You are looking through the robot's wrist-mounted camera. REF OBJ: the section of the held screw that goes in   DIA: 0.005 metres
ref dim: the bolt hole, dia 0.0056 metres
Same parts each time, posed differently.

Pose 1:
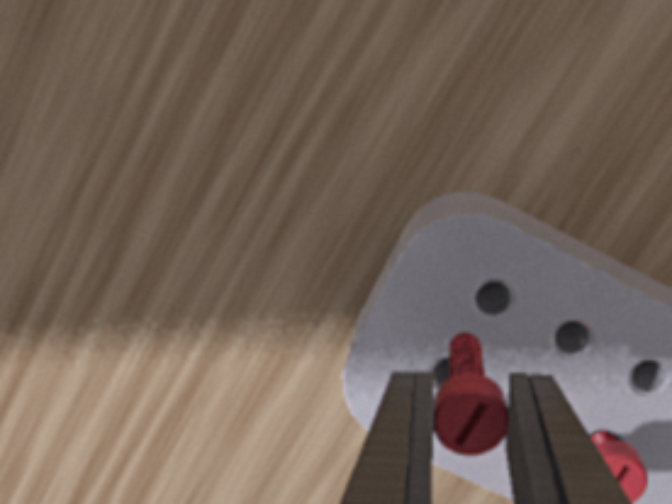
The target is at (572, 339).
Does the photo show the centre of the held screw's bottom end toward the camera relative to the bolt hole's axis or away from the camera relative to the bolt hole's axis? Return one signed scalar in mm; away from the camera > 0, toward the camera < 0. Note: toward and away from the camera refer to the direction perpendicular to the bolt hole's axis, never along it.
-4.7
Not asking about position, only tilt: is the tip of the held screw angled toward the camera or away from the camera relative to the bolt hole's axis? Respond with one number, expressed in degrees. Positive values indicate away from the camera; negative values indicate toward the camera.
0.0
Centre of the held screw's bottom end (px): (464, 346)

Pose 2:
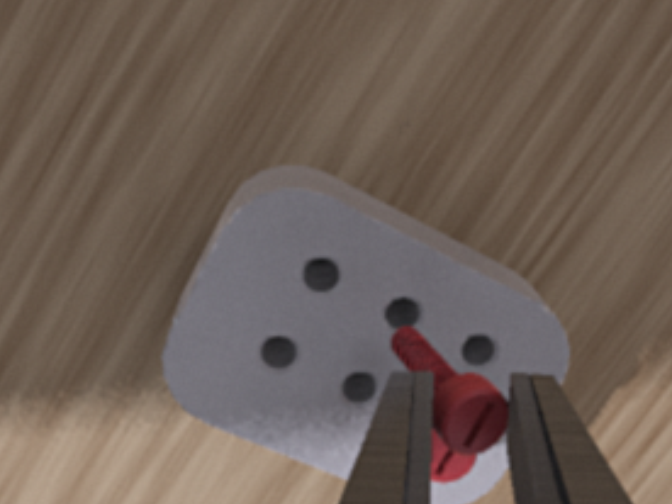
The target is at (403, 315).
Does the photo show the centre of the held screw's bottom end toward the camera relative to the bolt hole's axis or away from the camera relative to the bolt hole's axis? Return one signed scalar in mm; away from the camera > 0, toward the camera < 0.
1.3
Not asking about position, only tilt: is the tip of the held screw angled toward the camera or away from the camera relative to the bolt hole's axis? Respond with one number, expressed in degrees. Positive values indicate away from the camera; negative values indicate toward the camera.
-6.4
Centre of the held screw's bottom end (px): (405, 340)

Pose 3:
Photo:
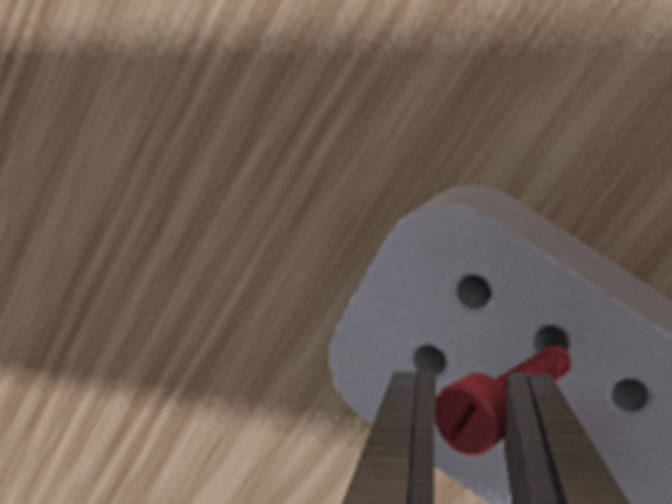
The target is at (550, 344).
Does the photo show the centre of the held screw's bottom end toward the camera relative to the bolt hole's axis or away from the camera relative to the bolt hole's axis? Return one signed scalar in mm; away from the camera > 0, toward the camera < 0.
0.4
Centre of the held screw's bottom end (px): (557, 360)

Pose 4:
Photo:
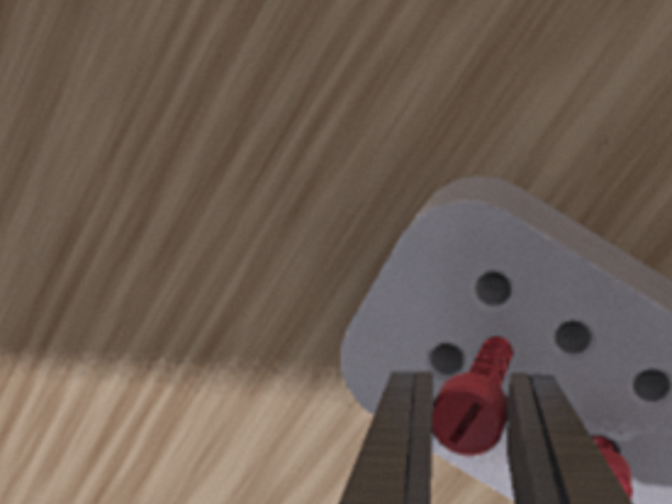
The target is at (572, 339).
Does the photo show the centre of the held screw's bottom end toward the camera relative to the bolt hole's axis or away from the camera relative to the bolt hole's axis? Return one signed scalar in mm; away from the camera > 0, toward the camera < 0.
2.8
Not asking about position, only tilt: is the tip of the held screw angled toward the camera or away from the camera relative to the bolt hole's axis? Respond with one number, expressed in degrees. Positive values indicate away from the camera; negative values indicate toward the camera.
2.8
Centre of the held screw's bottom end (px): (497, 350)

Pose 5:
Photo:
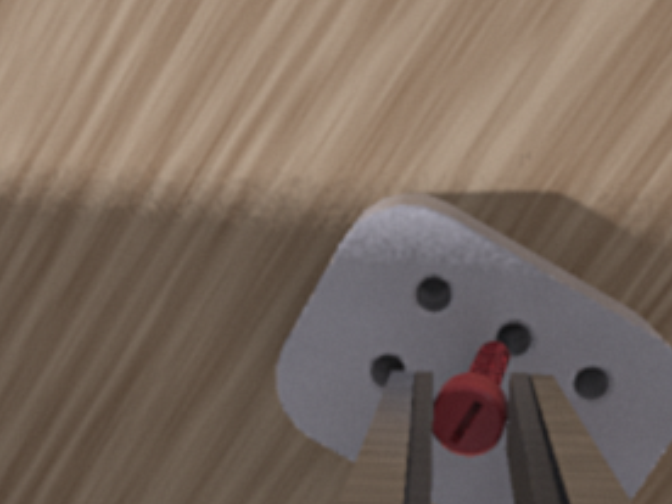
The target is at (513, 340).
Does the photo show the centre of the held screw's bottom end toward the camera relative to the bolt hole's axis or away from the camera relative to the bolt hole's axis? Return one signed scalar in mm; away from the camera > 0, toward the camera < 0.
1.0
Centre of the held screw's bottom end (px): (493, 355)

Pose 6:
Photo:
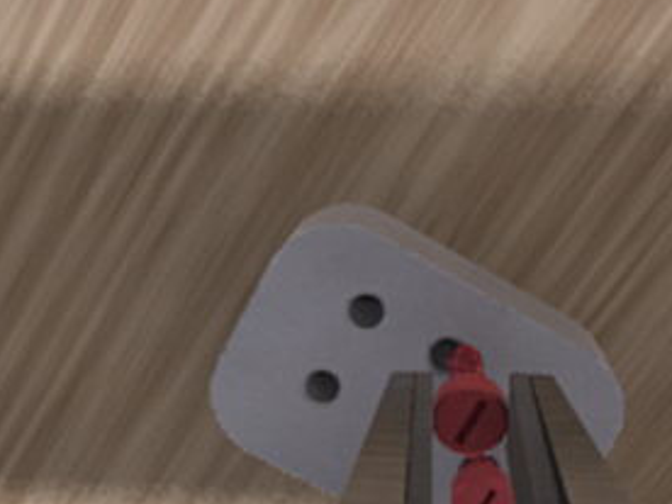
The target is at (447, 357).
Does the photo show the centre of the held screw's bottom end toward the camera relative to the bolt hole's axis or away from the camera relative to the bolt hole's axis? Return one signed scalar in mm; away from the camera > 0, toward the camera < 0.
0.4
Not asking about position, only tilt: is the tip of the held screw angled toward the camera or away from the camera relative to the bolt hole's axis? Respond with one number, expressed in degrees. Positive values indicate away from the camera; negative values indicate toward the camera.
3.0
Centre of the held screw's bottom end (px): (465, 359)

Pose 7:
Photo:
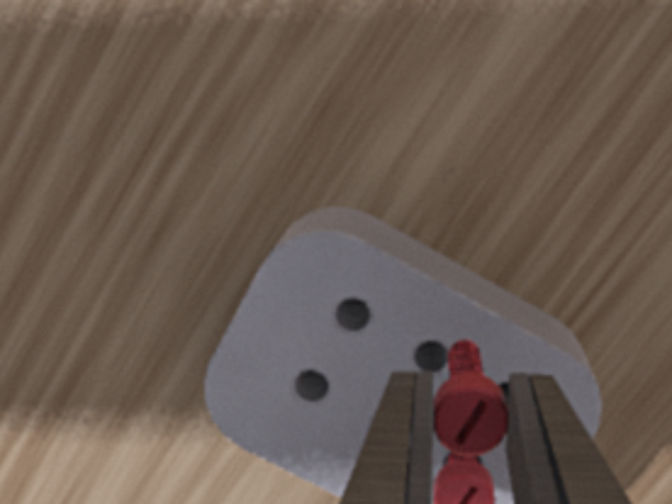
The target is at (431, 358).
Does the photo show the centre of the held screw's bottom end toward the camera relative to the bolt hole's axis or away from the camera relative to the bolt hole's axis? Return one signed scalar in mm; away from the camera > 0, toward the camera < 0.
-2.5
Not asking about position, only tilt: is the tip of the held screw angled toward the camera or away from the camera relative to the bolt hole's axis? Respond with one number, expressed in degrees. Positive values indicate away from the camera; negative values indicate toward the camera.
3.2
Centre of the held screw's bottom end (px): (464, 354)

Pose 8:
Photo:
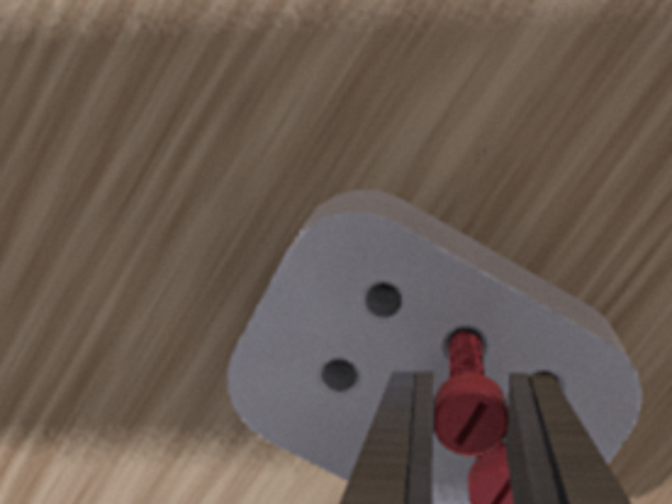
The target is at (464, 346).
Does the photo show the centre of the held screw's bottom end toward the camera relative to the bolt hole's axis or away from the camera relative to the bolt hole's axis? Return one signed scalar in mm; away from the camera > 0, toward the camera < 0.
0.0
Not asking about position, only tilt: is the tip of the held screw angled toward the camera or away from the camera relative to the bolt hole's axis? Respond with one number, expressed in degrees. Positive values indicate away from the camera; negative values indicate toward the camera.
0.0
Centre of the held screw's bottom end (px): (464, 346)
